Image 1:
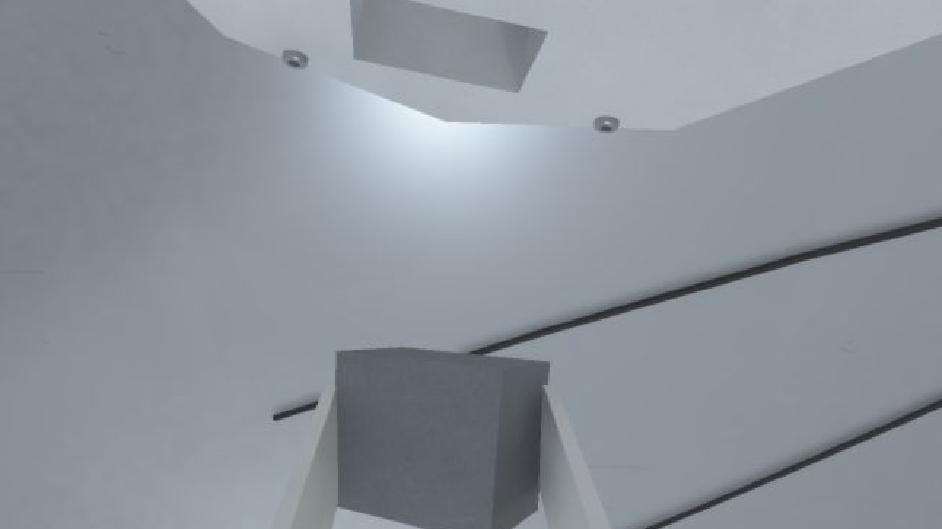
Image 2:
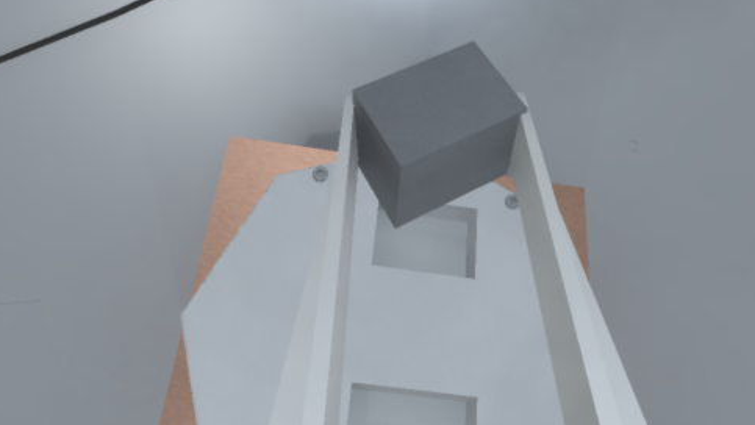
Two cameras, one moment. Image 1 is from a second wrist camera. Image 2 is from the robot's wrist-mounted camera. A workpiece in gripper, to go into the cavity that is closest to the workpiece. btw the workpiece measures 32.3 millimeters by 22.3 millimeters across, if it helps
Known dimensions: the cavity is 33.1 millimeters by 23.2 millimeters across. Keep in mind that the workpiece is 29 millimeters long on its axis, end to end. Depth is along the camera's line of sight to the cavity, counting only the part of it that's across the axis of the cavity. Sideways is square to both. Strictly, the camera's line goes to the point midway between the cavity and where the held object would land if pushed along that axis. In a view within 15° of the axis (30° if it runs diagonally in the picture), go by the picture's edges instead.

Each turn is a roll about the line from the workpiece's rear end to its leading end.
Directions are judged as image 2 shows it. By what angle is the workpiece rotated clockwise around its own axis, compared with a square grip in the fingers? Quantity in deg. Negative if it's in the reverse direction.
-29
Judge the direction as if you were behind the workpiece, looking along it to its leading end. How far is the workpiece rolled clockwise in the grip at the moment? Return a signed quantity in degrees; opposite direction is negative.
-29
